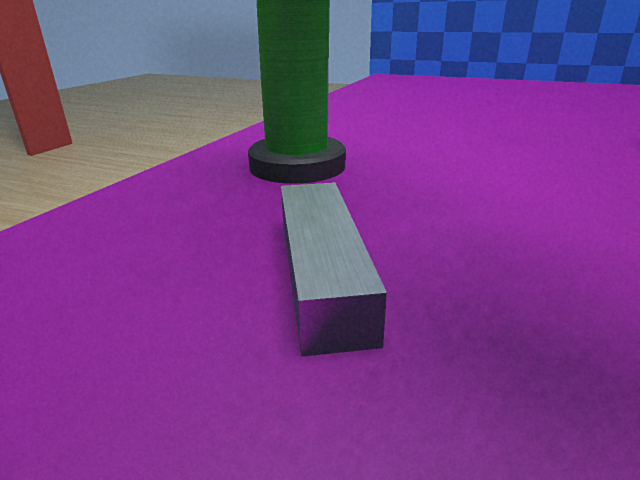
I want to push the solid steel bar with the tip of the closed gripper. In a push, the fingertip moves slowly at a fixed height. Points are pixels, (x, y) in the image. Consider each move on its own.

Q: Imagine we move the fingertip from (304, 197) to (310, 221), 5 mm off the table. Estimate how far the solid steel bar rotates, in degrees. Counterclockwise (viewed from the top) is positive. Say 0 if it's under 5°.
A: 0

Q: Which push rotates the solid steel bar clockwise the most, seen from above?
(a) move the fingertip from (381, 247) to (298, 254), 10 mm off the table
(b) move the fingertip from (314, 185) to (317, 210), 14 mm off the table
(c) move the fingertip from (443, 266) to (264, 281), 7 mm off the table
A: (c)

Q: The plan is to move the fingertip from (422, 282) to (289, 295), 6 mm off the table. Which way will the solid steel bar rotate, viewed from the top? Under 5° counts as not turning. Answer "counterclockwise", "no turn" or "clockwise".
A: clockwise

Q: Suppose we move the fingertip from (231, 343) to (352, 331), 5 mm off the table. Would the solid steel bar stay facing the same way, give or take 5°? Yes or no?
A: No

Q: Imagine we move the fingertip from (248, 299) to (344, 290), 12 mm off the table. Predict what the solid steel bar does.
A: It slides, and turns counterclockwise by about 25° (seen from above).

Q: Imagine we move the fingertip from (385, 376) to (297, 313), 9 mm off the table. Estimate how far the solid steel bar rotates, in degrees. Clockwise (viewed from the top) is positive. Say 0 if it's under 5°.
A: 16

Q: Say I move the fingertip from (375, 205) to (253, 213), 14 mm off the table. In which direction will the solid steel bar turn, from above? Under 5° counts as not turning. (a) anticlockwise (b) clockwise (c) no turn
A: a

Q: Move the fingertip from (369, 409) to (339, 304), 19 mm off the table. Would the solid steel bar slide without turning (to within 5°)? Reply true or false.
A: true

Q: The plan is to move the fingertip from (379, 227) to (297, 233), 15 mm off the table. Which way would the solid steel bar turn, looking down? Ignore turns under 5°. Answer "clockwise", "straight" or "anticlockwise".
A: anticlockwise

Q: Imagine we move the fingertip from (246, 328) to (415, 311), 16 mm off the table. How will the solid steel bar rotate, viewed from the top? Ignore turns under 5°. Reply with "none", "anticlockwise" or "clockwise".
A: anticlockwise
